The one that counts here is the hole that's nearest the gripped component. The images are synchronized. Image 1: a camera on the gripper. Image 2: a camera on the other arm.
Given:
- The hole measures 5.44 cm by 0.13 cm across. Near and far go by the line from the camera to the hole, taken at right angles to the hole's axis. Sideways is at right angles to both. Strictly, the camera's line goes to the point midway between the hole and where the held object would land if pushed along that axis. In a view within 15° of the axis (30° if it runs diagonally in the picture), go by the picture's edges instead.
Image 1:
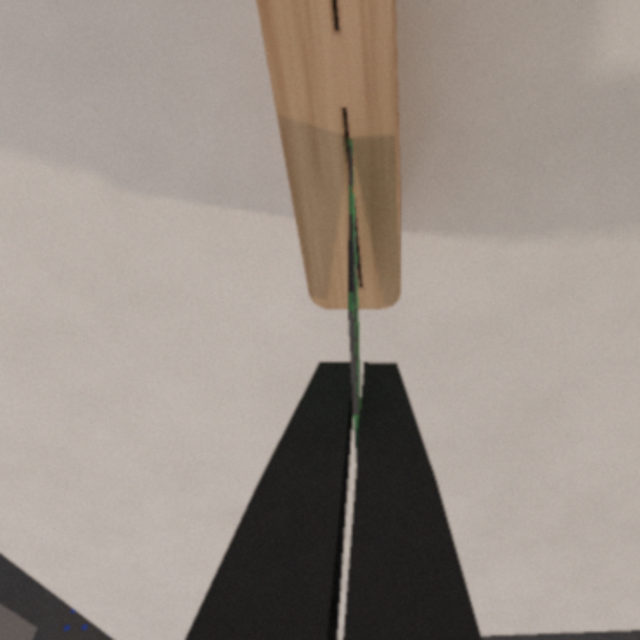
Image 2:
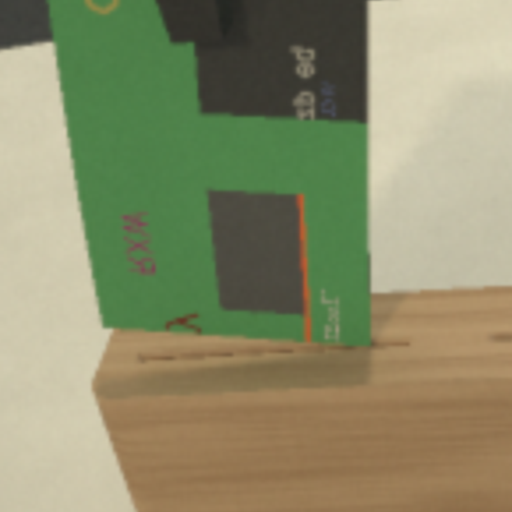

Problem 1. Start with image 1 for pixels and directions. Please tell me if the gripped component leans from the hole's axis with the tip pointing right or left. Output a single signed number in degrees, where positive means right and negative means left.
-3
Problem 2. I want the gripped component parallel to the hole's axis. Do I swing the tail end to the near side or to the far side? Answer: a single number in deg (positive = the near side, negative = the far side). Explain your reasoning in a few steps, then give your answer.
Tip at (354, 237)
50 mm back along its center line: (355, 332)
If it were straight, that would be at (342, 355)
The difference has a component of 22.3 px to the near side
At about 3.28 px/mm, that's 22.3 / 3.28 = 6.8 mm
Its tail end leans asin(6.8 / 50) = 8° that way, so its tip points to the far side
Answer: -8
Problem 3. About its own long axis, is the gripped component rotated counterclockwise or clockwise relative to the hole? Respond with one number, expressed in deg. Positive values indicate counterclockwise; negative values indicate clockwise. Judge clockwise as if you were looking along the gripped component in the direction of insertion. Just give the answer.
-3
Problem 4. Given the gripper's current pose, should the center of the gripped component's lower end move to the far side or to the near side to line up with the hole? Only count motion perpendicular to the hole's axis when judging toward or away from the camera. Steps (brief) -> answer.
Image 1: tip at (354, 237), hole at (353, 209)
Image 2: tip at (234, 336), hole at (270, 349)
Let g be the gap along the axis, d the offset away from image 1's camera, and s the offset to the right in image 1
s ≈ 1.1 mm
In image 1 it looks 7.5 mm out along the axis: 0.49 g + 0.87 d - 0.01 s = 7.5
In image 2 it looks 4.1 mm out along the axis: 0.81 g + 0.27 d - 0.52 s = 4.1
Solving: g = 3.6 mm, d = 6.6 mm
Answer: Near side
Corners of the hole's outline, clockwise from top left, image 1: (342, 112), (347, 112), (362, 285), (358, 285)
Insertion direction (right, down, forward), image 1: [-0.01, -0.75, 0.66]
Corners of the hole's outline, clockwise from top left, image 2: (145, 355), (403, 339), (402, 343), (144, 359)
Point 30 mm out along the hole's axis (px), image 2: (241, 217)
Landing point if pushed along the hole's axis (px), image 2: (237, 351)
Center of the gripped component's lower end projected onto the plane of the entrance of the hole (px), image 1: (355, 230)
